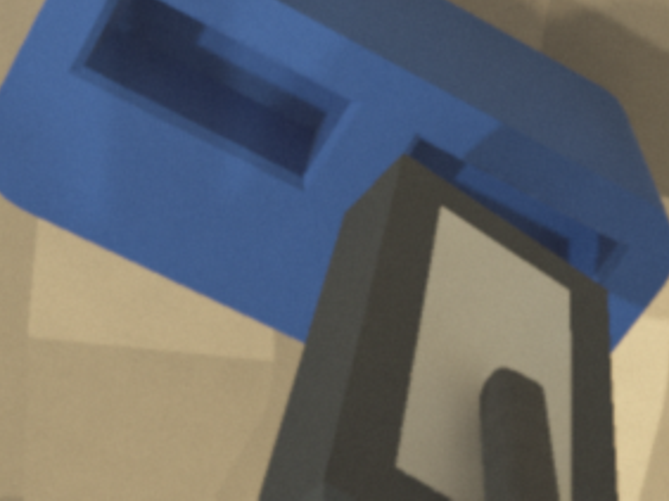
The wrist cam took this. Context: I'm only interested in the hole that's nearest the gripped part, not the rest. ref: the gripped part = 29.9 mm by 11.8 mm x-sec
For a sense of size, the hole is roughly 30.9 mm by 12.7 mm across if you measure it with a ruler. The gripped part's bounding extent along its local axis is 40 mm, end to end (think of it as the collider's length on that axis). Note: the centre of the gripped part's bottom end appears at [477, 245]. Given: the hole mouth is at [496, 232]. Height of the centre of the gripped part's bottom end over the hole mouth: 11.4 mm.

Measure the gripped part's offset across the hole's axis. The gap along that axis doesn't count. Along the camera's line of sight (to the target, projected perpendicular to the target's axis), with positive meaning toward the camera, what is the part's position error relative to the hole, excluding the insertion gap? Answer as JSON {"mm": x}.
{"mm": 6.5}
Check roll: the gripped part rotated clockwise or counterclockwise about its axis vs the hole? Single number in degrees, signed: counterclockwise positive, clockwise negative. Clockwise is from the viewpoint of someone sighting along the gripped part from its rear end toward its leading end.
-6.6
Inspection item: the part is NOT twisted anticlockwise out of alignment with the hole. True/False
True
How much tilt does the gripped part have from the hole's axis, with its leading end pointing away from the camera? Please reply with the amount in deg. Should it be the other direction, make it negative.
-8.7
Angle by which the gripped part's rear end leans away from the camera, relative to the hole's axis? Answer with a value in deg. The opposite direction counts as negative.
8.7
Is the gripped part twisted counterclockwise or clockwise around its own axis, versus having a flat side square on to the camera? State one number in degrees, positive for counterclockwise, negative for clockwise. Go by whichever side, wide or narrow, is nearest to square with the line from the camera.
-33.0
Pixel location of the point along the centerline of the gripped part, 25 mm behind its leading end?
[454, 443]
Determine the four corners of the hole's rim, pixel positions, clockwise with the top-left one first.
[420, 142], [620, 248], [568, 317], [370, 217]
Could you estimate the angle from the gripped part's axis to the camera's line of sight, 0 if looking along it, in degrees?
44.8 degrees
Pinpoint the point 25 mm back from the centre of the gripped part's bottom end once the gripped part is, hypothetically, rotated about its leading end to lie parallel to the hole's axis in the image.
[488, 412]
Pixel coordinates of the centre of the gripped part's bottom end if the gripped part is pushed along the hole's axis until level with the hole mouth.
[474, 191]
